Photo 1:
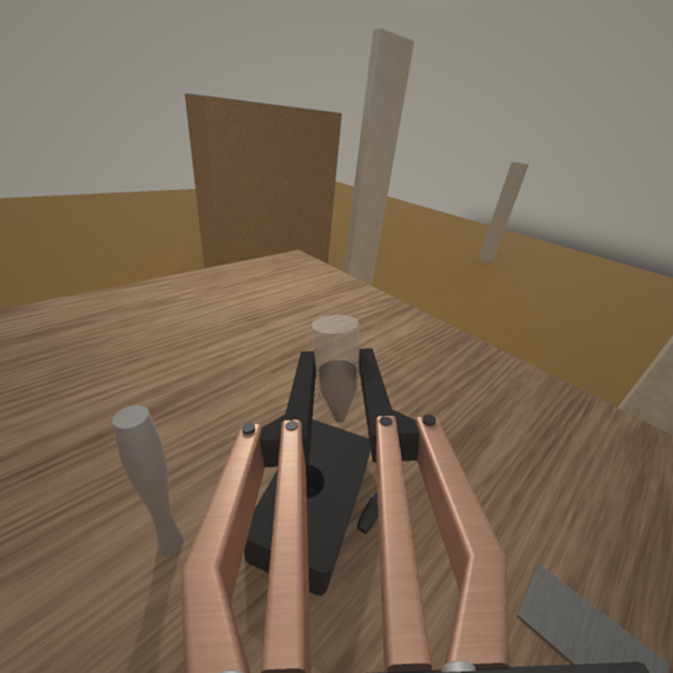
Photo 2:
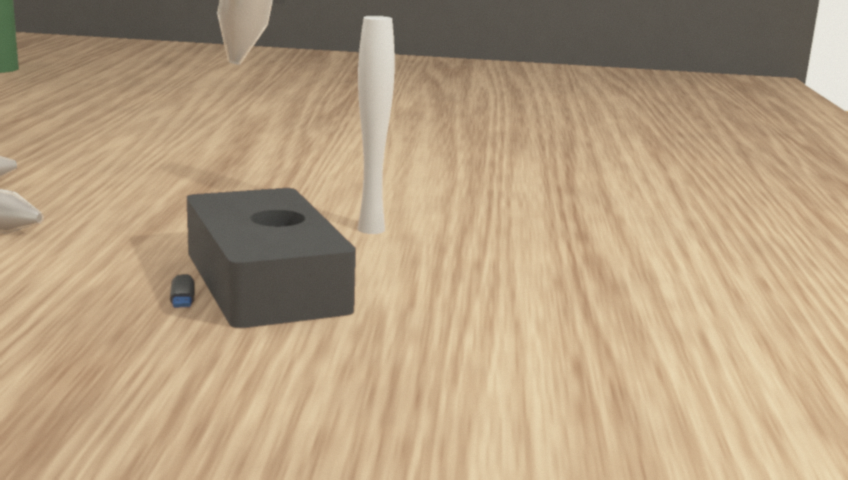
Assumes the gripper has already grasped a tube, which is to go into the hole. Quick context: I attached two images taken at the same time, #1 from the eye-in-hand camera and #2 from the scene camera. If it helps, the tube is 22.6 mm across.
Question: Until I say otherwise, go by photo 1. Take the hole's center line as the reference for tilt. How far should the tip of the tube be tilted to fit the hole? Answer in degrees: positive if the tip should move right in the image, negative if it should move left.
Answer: -9.0°
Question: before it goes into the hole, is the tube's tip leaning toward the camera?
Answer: yes
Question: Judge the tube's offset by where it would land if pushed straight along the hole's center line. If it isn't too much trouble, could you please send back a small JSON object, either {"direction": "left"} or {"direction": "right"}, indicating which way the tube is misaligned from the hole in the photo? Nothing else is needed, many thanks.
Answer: {"direction": "right"}
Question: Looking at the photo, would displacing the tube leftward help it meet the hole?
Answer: Yes
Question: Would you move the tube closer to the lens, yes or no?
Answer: No
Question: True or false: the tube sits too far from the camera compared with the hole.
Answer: False
